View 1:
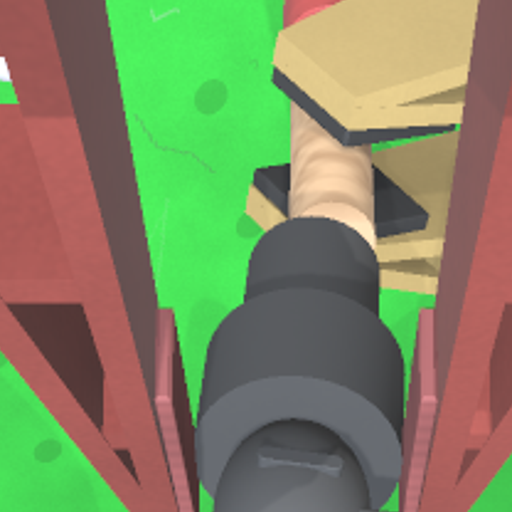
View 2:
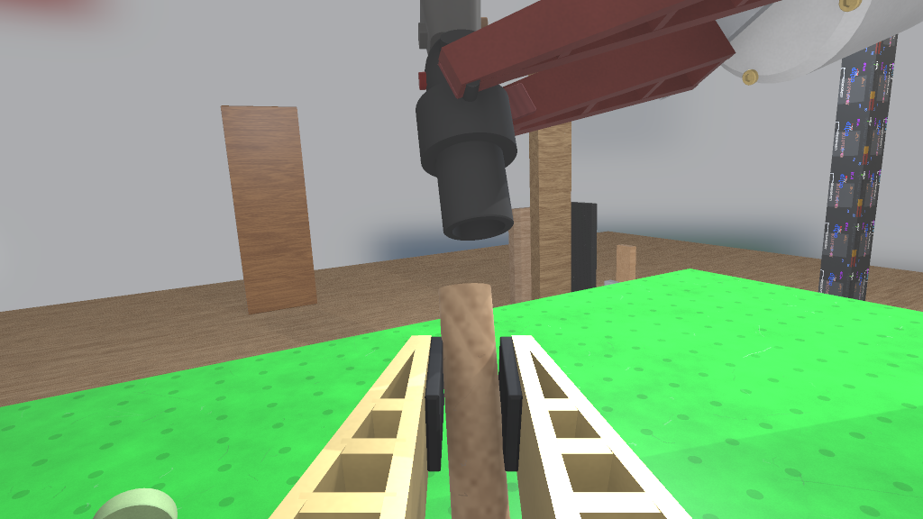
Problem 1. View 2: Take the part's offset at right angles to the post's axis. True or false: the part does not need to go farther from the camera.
True
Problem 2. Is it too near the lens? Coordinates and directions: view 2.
No
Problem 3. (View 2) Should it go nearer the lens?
Yes
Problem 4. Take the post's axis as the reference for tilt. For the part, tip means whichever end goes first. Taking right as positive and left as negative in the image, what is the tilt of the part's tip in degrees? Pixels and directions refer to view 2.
3°
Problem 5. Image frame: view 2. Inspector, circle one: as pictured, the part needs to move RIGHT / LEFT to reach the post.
Left
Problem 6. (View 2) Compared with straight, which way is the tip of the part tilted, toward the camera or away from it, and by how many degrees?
Toward the camera, 3°
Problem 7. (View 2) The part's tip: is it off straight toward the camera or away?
Toward, by 3°.
